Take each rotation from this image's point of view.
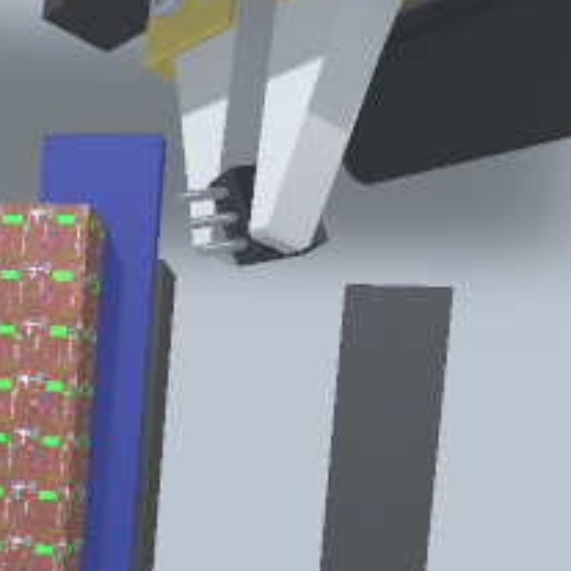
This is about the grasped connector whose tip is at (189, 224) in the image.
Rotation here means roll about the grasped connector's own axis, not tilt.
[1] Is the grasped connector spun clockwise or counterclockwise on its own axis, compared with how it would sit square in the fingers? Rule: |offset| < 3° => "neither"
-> Counterclockwise
